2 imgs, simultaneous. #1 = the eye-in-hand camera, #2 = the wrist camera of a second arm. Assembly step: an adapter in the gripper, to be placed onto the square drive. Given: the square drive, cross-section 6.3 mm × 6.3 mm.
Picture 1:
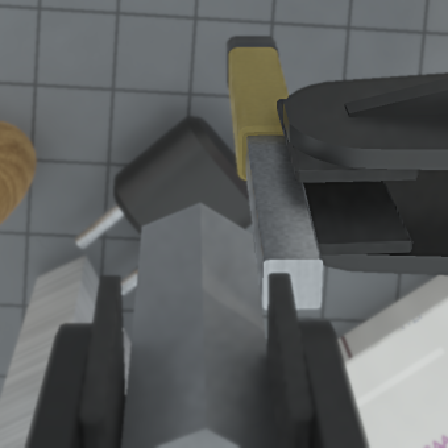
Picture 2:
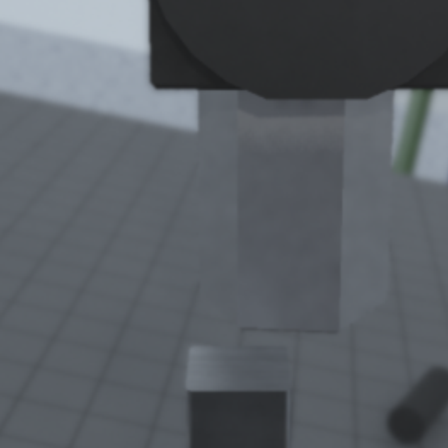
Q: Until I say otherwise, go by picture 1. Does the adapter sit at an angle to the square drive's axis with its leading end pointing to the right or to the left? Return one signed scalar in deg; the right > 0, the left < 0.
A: 0
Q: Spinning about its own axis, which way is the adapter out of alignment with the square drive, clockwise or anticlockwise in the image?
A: It's out clockwise.
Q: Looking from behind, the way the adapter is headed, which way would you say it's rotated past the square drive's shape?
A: Clockwise.
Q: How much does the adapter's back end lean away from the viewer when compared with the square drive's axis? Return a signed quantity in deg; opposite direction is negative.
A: 0
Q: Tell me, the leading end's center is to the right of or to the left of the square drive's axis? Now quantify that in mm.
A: Left, 10.1 mm
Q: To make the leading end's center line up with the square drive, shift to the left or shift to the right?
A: Right
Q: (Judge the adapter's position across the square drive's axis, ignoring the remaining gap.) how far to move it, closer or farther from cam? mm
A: farther, 4.8 mm
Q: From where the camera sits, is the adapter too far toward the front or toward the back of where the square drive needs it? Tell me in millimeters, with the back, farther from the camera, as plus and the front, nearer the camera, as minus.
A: -4.8 mm
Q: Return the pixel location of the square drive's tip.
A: [292, 284]
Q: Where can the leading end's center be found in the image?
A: [194, 256]
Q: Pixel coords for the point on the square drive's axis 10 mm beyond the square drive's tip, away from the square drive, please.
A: [304, 352]
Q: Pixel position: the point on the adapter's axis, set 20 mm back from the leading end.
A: [196, 405]
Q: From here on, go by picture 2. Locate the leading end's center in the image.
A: [292, 300]
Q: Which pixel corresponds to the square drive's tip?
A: [238, 367]
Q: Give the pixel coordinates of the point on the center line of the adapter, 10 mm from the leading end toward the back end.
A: [294, 165]
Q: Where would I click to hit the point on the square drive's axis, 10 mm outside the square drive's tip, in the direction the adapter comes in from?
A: [238, 213]
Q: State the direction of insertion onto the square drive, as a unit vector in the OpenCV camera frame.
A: [0.00, 0.97, 0.23]
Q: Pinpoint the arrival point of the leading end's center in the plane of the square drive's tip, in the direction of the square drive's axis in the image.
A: [292, 302]
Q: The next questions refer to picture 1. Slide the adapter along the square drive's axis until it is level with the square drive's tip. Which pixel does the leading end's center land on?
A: [194, 255]
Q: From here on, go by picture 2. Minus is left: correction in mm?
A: -3.6 mm
